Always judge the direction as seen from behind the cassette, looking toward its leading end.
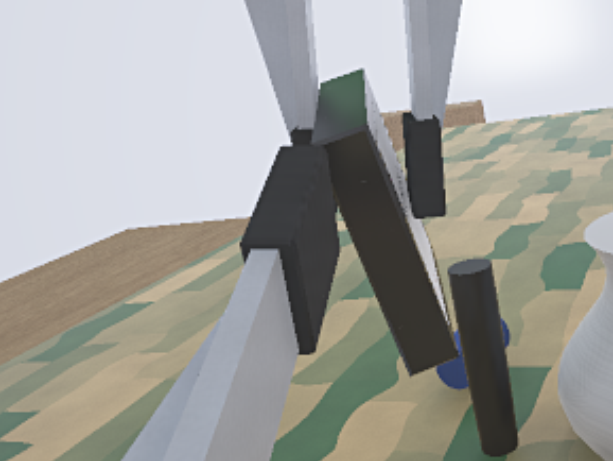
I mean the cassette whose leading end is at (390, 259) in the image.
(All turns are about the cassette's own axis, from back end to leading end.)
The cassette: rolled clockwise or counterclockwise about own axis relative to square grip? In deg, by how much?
16 deg clockwise
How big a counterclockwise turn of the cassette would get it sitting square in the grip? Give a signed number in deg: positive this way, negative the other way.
+16
